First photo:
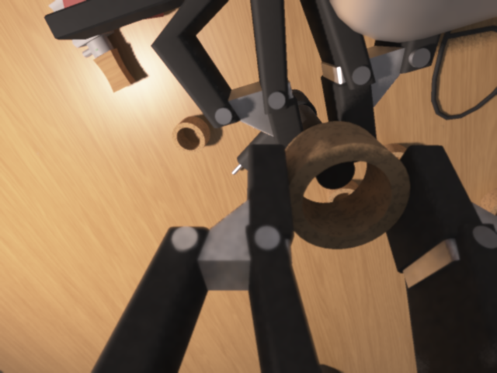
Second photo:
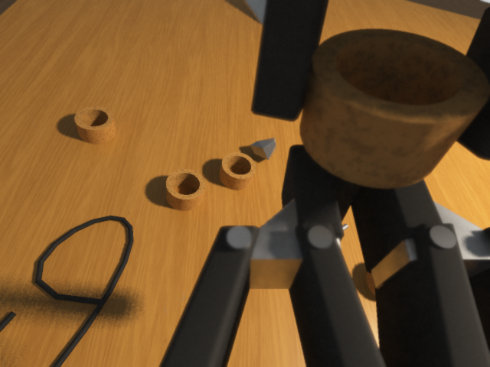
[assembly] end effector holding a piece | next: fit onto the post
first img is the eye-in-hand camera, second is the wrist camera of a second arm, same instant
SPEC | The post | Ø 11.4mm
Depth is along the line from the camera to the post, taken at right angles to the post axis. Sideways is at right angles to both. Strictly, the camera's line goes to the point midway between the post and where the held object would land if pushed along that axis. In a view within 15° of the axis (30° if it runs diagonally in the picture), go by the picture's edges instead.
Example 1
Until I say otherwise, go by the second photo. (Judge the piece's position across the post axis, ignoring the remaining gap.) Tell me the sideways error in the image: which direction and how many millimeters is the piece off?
Right, 2.0 mm
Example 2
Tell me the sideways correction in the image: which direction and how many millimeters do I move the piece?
Left, 2.0 mm
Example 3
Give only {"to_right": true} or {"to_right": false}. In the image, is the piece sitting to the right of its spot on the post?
{"to_right": true}
